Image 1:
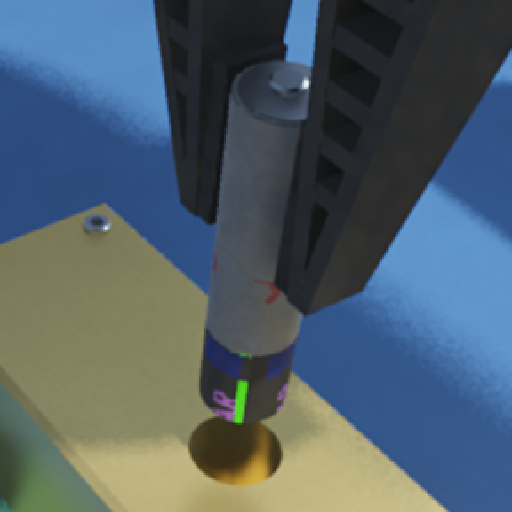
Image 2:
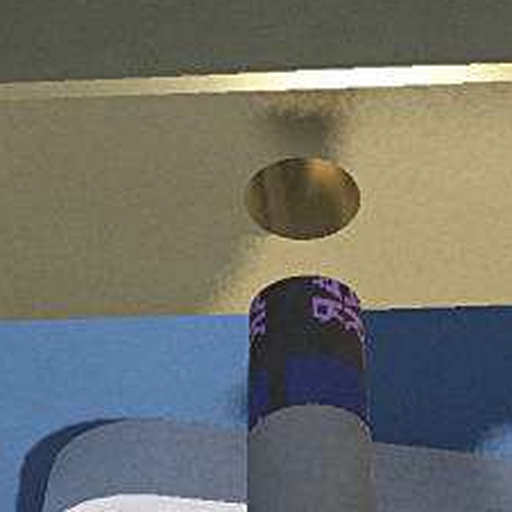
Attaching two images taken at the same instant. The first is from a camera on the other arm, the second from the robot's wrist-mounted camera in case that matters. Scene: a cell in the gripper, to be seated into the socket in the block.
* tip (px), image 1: (242, 390)
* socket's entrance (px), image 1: (235, 449)
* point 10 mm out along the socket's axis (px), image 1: (244, 394)
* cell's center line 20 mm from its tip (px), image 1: (260, 271)
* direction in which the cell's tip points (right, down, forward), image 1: [-0.01, 0.71, 0.70]
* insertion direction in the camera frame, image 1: [-0.03, 0.75, 0.66]
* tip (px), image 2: (305, 307)
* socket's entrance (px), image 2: (302, 199)
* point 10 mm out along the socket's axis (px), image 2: (300, 287)
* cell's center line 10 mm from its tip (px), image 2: (308, 415)
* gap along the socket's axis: 11.5 mm
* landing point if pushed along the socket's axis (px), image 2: (306, 205)
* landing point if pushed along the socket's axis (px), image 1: (232, 454)
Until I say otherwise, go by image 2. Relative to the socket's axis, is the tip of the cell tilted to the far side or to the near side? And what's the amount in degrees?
3° to the near side
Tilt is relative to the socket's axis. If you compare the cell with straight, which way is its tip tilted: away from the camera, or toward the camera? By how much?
Toward the camera, 3 degrees
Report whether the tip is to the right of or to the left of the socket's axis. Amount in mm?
0.4 mm right
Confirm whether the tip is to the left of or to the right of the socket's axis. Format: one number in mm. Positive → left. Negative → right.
-0.4
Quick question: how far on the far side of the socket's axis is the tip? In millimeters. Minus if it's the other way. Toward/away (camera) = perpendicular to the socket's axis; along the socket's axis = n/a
0.8
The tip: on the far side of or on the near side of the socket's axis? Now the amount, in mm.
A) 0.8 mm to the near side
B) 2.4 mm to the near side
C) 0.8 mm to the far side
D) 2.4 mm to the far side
C
